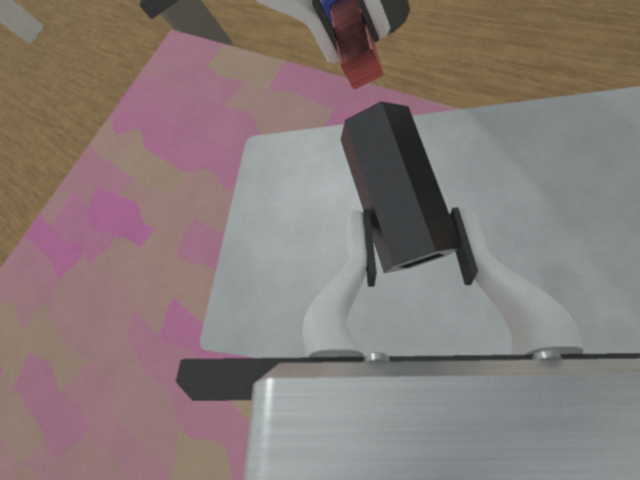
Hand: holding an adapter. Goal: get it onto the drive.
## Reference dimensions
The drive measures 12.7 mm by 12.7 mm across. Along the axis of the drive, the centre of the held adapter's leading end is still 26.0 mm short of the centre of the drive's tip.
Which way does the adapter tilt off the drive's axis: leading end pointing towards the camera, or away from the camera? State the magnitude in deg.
20 degrees towards
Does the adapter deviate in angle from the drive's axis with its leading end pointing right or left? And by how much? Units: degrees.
6 degrees left
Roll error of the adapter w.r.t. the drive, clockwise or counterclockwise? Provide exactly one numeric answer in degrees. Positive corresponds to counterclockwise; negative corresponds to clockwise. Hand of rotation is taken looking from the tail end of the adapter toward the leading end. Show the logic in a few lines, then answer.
Across its leading end, its midline runs from [341, 138] to [406, 106]
Matched to the drive, that would run from [341, 137] to [406, 106]
So it's rolled about 2° counterclockwise
So: 2
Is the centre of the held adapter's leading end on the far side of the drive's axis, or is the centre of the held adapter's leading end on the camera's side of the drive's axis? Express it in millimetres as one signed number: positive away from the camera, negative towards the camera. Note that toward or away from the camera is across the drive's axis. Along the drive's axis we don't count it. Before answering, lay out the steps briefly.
Leading end at [372, 122], drive at [362, 70]
Gap along the axis ≈ 26.0 mm
Pushed straight on, it lands at [361, 75]
Its miss has a component of 4.7 px away from the camera
Scale that way ≈ 2.31 px/mm
Offset = 4.7 / 2.31 = 2.0 mm
So: 2.0
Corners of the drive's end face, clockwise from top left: [339, 64], [372, 47], [384, 75], [353, 90]
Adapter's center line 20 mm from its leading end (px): [391, 175]
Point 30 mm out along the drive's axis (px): [375, 126]
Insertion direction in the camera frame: [-0.09, -0.85, 0.52]
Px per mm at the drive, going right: 2.8
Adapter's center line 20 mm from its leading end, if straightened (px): [383, 166]
